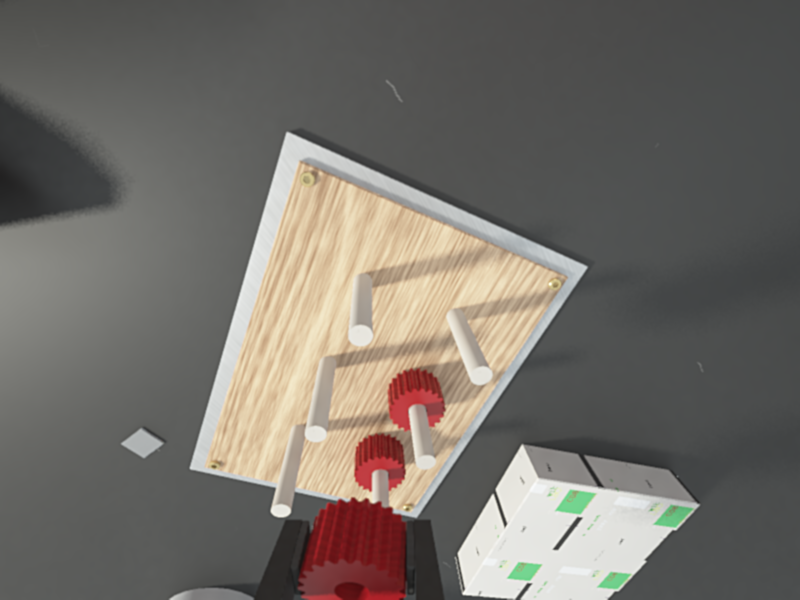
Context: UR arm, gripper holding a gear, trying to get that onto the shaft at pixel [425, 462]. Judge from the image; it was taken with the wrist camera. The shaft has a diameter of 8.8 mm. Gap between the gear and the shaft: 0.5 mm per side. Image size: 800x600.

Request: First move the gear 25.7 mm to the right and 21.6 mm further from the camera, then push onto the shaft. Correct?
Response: No. Swing the gear's tail end 7 degrees to the right, pivoting on its leading end. Then make that move, and push it straight on.
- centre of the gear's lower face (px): (360, 528)
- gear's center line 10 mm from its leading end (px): (356, 562)
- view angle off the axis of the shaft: 50 degrees
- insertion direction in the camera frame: [-0.07, -0.44, 0.90]
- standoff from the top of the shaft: 40.3 mm
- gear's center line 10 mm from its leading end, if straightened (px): (360, 562)
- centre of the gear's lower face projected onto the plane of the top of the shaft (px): (362, 431)
